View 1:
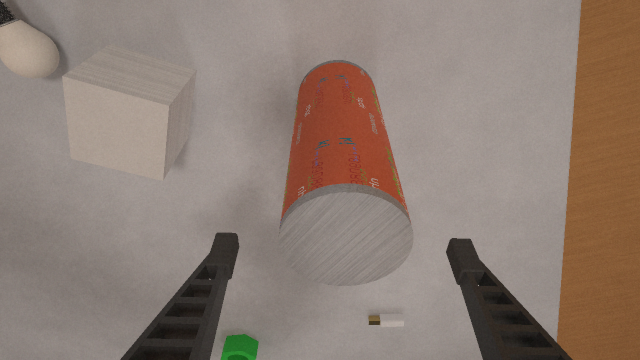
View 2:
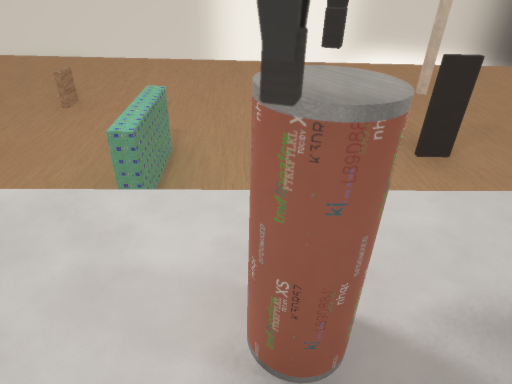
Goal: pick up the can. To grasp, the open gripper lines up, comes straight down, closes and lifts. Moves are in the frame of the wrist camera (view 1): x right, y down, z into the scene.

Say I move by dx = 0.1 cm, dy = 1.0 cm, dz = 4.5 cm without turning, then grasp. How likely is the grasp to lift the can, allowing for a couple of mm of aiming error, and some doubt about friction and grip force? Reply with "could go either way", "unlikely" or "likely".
unlikely
